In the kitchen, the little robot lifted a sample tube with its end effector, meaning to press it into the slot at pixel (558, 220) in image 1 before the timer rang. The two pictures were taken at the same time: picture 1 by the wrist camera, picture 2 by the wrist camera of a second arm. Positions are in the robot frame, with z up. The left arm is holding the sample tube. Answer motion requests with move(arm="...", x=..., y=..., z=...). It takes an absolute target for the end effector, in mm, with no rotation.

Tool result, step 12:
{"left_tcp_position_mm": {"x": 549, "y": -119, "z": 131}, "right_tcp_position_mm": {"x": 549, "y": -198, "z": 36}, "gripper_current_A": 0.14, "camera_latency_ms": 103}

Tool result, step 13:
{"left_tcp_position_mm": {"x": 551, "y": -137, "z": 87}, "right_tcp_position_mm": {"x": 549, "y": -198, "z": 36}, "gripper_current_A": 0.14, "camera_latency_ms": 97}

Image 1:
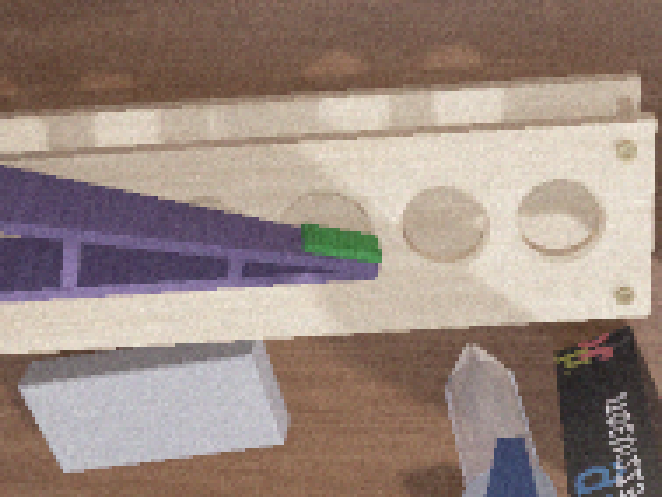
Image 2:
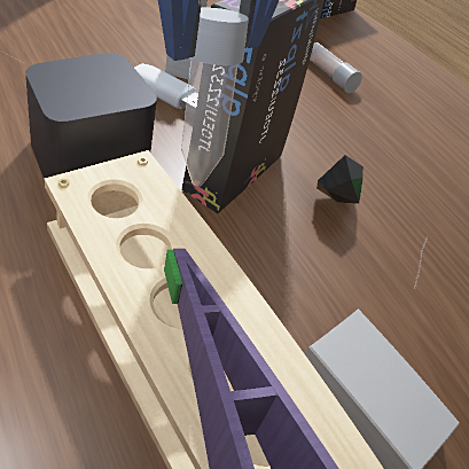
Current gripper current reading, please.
0.14 A
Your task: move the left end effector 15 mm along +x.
move(arm="left", x=566, y=-137, z=87)
